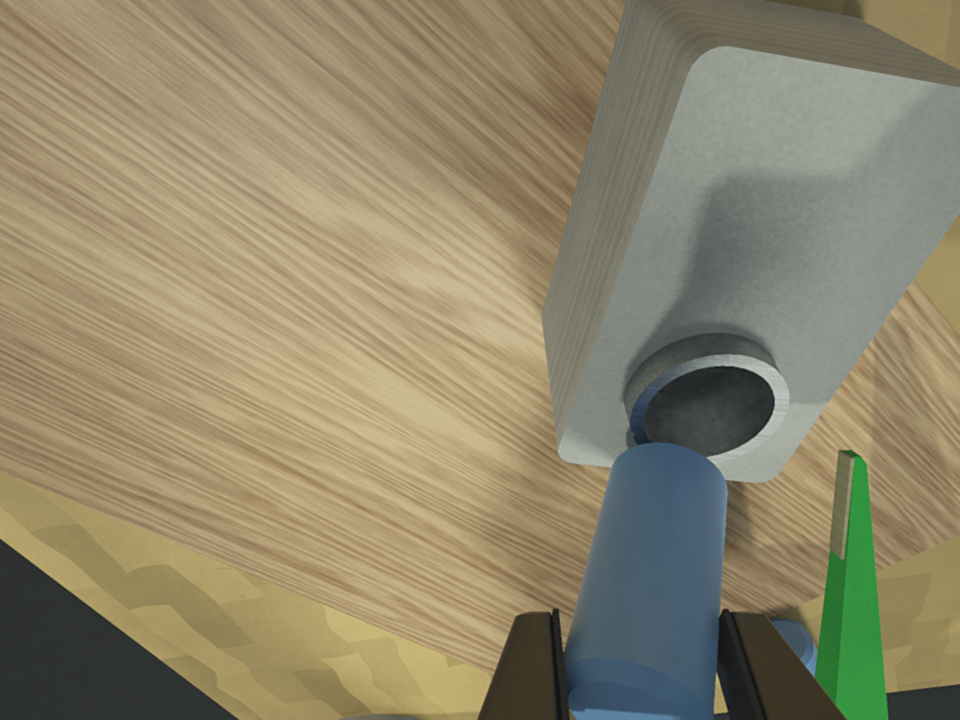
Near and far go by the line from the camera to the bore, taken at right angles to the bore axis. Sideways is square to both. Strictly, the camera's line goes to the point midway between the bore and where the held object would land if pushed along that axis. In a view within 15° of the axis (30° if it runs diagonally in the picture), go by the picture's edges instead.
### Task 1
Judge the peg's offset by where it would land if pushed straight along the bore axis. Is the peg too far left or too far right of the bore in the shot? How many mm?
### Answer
Left, 9.8 mm
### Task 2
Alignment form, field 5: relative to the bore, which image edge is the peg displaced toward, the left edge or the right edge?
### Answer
Left edge
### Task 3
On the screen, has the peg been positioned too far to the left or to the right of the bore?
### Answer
It has been positioned too far to the left.
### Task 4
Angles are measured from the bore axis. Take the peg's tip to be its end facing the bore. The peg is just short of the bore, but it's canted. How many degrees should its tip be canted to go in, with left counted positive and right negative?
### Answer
+17°
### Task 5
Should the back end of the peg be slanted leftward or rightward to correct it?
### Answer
It should be slanted rightward.
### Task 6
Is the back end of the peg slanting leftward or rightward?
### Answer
It slants leftward.
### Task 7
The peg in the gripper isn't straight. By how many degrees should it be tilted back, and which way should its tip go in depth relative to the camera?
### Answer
10°, tip toward the camera
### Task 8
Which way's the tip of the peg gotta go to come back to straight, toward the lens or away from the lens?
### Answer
Toward
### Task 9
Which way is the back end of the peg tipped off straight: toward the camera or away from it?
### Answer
The back end is tipped toward the camera.
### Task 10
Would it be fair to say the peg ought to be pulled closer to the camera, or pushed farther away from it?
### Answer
pulled
